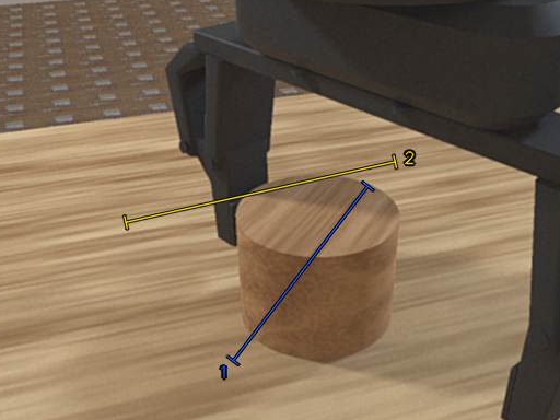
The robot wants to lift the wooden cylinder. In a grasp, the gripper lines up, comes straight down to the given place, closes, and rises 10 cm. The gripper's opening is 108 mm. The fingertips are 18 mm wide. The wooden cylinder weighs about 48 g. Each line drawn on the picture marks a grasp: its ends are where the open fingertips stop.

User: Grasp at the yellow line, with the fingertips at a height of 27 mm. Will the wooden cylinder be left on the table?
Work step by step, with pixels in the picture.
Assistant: Open fingertips: (125, 222) and (395, 161)
Way in: clear.
Between the pads: nothing. They close 6 mm to the side of it.
Answer: Yes
